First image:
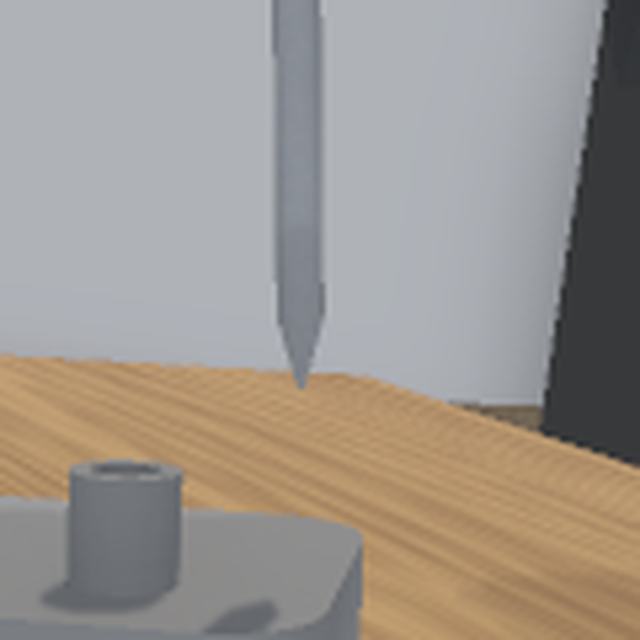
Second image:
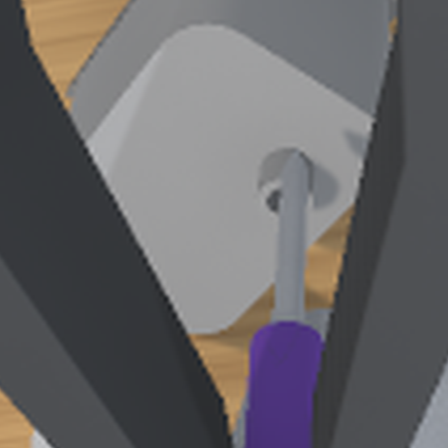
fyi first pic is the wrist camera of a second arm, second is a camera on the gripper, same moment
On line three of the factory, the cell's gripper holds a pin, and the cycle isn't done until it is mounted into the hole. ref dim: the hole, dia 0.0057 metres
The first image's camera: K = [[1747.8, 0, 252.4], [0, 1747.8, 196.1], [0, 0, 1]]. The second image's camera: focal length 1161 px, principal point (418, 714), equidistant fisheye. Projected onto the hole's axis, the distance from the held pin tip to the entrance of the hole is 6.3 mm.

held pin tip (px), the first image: (301, 388)
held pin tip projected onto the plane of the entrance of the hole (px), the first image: (298, 464)
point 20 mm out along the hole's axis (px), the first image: (133, 220)
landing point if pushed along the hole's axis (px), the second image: (298, 127)
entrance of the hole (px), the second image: (284, 201)
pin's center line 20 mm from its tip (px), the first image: (298, 147)
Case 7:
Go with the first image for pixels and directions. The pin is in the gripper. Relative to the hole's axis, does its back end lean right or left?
left
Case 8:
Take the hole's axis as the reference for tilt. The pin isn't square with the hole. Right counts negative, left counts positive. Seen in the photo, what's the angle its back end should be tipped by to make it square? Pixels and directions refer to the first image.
-3°
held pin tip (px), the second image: (296, 149)
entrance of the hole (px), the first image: (126, 469)
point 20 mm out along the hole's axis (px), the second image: (277, 278)
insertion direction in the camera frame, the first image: [-0.03, 1.00, 0.02]
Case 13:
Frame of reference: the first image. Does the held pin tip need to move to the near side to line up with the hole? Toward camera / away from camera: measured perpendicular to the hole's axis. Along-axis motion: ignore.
yes
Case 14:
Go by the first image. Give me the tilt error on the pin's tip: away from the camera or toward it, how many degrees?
Away from the camera, 2°
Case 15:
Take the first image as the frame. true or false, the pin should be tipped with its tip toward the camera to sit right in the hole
true
